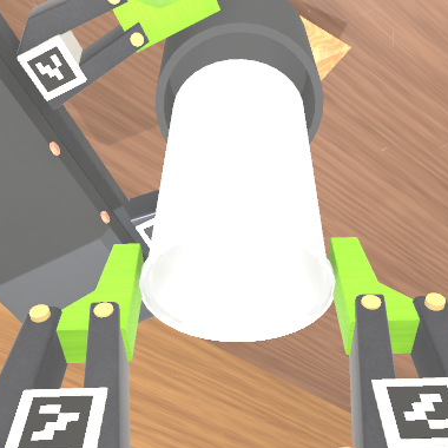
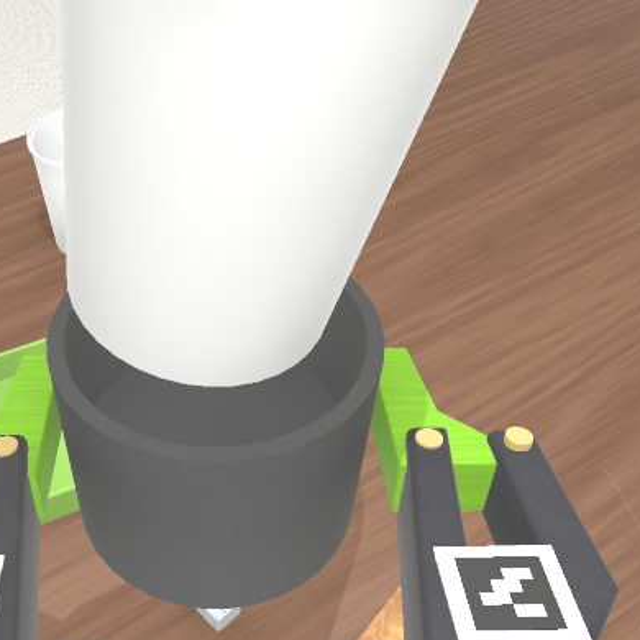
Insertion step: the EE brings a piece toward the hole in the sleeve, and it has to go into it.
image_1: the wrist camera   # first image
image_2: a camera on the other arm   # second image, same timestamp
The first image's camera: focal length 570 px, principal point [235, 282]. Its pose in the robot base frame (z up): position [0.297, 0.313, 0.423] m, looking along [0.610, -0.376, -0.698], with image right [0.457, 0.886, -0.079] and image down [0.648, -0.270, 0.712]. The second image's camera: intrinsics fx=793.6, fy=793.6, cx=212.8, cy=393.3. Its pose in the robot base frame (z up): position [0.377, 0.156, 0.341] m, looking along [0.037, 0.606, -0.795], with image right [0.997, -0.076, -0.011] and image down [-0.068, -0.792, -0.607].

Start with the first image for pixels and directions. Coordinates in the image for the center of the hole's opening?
[239, 109]

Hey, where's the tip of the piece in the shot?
[238, 117]

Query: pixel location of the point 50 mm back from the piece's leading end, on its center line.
[237, 227]

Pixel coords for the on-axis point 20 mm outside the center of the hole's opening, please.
[240, 137]

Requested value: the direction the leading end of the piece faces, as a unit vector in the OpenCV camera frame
[0.01, -0.82, 0.58]

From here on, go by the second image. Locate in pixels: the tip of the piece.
[200, 282]

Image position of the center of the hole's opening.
[215, 330]

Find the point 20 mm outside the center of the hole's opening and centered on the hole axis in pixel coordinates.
[214, 239]

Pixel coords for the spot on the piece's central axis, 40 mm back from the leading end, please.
[245, 69]

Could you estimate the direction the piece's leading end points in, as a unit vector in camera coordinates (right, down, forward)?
[-0.16, 0.60, 0.78]

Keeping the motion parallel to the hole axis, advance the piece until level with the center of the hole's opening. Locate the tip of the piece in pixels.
[201, 328]

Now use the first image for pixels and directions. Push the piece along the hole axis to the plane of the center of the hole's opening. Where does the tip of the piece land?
[237, 103]

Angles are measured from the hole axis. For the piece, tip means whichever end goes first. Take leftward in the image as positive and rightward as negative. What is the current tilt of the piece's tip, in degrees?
-2°

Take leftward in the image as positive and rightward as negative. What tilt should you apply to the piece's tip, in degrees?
2°

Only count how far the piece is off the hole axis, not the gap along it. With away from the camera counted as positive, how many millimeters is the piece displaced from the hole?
-2.5 mm

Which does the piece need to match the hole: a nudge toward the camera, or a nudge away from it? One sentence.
It needs a nudge away from the camera.

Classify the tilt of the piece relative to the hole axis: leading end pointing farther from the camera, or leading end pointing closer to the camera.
closer

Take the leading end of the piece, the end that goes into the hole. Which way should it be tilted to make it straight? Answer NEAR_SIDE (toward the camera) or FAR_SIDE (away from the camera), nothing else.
FAR_SIDE
